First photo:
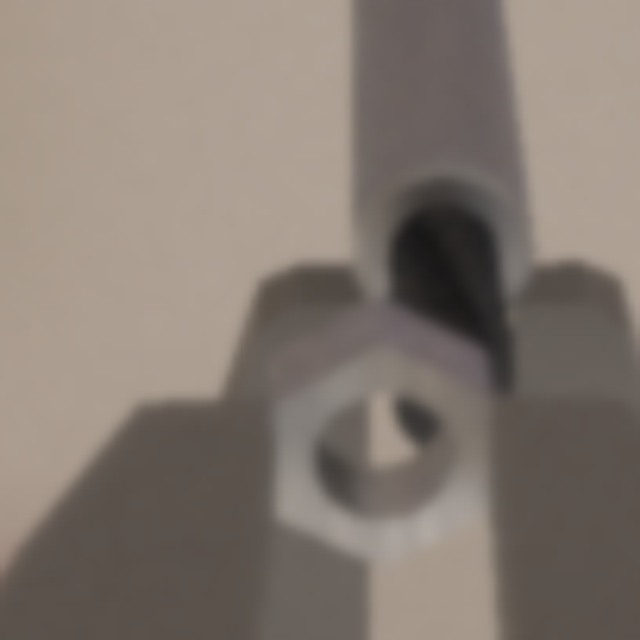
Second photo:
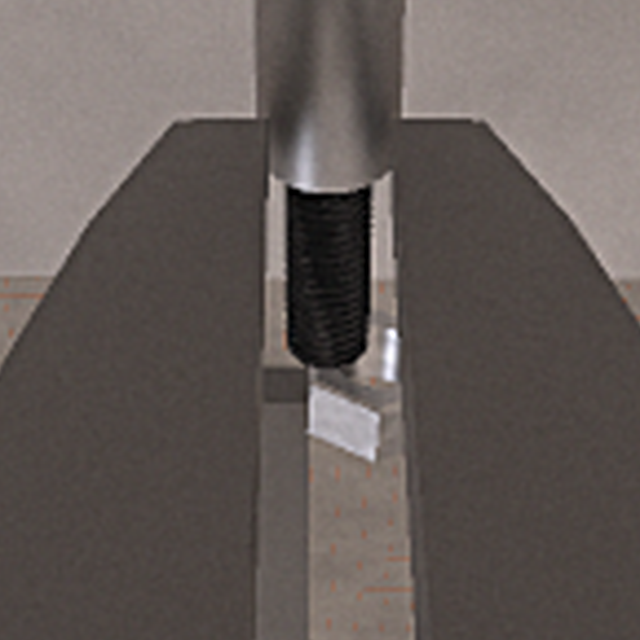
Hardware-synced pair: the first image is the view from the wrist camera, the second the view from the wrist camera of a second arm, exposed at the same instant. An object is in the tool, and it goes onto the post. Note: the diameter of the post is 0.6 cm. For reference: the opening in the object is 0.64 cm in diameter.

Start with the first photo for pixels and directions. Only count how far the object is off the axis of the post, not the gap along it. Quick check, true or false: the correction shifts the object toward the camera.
False

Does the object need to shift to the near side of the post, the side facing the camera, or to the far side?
far
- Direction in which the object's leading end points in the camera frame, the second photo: [0.05, -0.80, -0.60]
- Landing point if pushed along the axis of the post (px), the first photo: (376, 376)
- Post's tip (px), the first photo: (454, 404)
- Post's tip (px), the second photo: (327, 342)
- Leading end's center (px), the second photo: (377, 356)

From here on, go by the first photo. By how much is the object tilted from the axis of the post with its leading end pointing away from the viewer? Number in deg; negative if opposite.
-2.0
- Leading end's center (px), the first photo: (377, 404)
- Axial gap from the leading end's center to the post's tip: 3.0 mm
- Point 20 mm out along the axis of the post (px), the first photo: (468, 618)
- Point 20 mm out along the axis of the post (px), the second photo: (327, 527)
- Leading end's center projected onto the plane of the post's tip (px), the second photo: (378, 327)
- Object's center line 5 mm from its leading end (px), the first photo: (383, 457)

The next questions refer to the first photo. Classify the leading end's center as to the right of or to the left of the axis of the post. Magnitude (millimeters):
Left, 3.5 mm

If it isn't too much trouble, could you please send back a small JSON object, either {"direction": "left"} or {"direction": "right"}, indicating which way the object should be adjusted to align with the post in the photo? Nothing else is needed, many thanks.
{"direction": "right"}
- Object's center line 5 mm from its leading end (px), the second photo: (373, 406)

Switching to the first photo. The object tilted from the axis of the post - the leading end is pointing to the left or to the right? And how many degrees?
Left, 2.6 deg

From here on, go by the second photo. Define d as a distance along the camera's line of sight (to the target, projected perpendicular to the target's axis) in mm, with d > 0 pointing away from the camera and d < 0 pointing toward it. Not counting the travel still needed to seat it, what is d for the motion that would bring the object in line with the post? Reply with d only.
-1.6

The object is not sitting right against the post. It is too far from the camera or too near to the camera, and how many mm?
Too far from the camera, by 1.6 mm.

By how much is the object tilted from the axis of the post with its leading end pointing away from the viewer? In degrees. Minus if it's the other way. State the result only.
2.0
